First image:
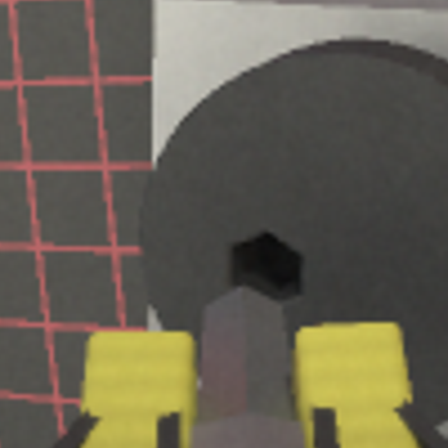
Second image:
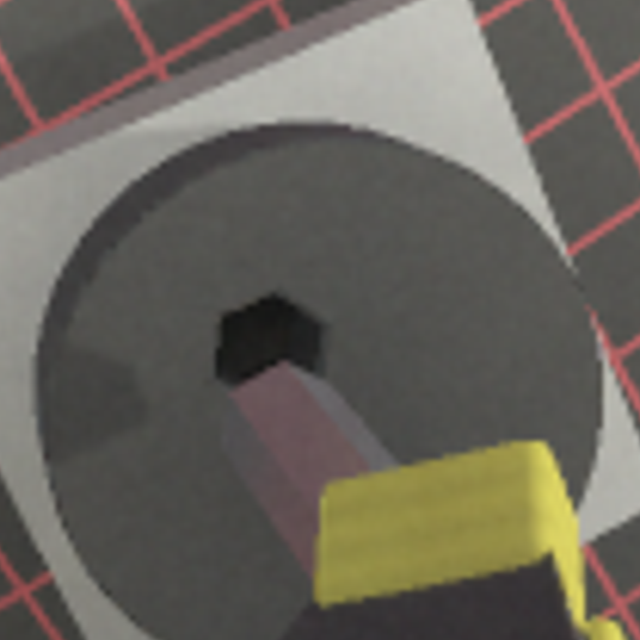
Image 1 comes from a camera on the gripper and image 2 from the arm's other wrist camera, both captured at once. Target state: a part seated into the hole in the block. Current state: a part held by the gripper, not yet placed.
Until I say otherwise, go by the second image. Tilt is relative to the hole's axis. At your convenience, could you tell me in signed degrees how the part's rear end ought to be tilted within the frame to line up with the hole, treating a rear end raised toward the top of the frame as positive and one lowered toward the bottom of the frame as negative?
+15°

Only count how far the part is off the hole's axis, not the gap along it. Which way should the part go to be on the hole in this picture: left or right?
right

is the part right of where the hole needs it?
no

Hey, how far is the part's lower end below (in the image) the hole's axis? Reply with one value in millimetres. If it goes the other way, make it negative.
2

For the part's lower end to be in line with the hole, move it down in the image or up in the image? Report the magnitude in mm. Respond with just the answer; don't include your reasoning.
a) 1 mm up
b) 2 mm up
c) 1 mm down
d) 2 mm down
b

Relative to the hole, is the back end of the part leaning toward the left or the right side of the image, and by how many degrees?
Toward the right side, 10 degrees

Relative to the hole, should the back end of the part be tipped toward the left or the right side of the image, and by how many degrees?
Toward the left side, 10 degrees

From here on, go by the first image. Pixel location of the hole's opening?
(264, 272)

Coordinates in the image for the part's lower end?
(243, 324)

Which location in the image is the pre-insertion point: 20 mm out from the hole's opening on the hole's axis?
(198, 339)

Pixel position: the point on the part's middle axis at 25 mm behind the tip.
(246, 422)

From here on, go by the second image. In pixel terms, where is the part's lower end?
(273, 412)

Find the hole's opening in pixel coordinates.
(269, 352)

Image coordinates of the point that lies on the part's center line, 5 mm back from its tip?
(302, 450)

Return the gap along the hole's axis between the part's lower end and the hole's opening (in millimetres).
10 mm

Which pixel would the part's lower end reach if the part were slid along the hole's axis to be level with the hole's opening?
(246, 376)

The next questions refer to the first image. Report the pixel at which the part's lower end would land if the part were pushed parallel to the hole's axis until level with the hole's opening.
(271, 293)
